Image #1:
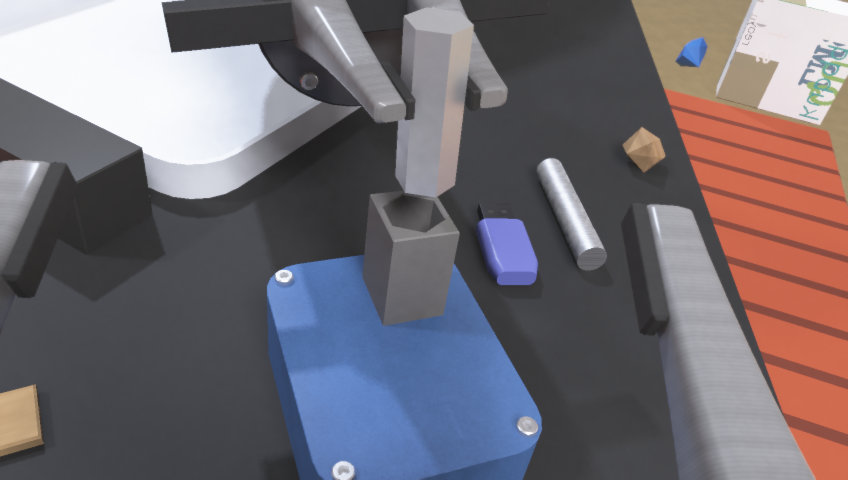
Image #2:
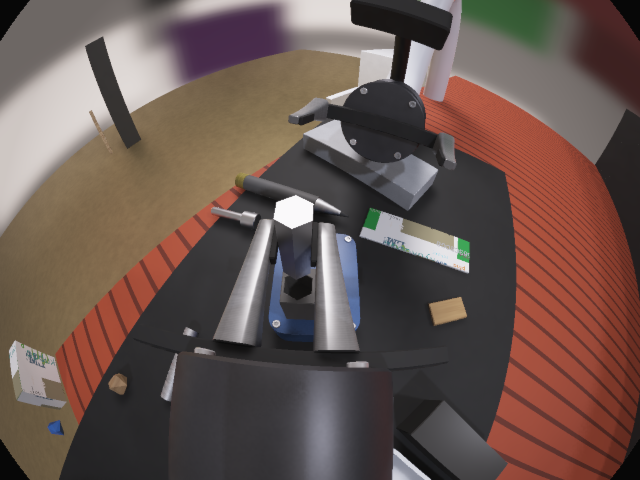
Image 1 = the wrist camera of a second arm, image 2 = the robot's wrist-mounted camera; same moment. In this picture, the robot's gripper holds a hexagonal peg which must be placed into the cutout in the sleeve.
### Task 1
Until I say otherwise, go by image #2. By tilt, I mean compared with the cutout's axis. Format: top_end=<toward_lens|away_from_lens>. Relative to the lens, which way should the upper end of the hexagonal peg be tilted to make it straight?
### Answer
top_end=away_from_lens

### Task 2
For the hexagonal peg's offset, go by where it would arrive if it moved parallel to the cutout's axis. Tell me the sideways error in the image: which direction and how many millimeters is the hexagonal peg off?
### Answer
Right, 1 mm

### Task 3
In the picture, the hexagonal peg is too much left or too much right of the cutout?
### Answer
Too much right

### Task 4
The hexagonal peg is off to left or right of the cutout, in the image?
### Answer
Right

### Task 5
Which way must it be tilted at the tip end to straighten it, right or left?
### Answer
right

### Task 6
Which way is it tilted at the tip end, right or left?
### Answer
left

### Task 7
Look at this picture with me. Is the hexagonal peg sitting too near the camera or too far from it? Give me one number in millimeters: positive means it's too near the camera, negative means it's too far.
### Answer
-4 mm

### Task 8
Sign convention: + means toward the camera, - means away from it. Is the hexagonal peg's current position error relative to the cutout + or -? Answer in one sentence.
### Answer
The error is -.

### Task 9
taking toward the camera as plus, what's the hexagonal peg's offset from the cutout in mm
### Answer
-4 mm
